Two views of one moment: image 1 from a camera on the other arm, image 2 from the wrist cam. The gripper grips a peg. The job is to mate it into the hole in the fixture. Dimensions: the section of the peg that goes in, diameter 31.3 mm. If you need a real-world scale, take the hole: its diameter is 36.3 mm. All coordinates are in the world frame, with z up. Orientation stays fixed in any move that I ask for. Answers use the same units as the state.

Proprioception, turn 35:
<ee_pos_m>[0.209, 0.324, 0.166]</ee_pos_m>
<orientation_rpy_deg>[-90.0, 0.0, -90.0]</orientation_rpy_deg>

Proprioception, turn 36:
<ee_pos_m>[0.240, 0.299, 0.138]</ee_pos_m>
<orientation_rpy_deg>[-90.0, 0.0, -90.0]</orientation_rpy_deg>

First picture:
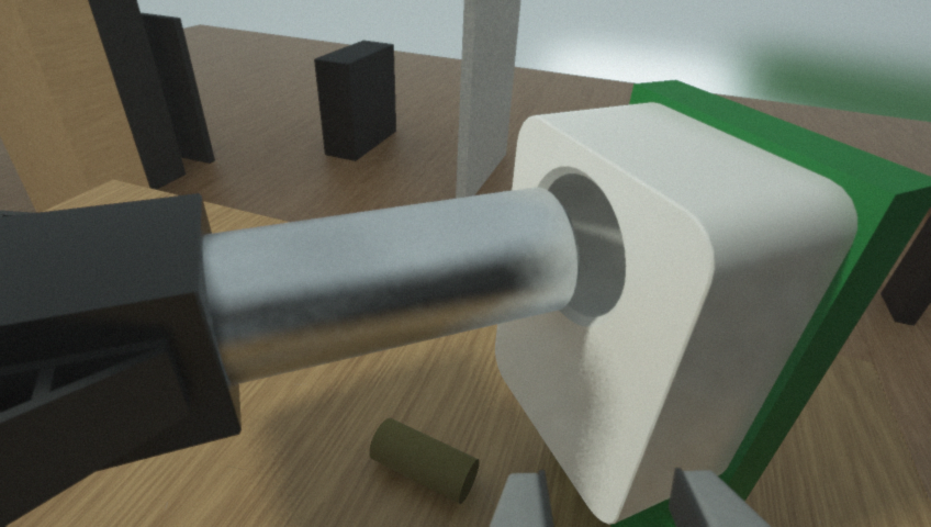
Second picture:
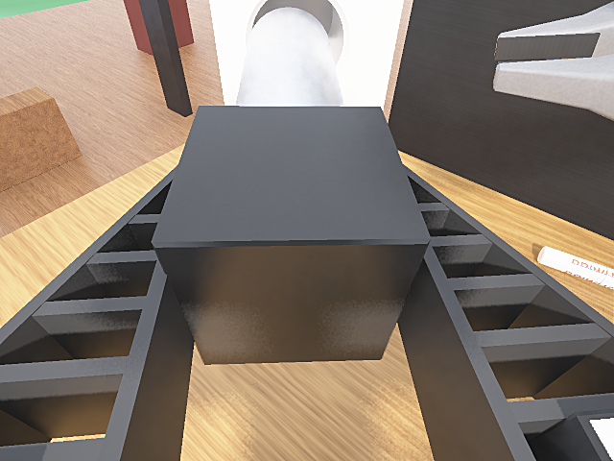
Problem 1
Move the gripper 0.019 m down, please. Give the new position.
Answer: [0.240, 0.299, 0.119]

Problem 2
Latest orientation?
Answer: [-90.0, 0.0, -90.0]

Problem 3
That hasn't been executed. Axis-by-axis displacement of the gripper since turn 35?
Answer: [0.031, -0.025, -0.028]
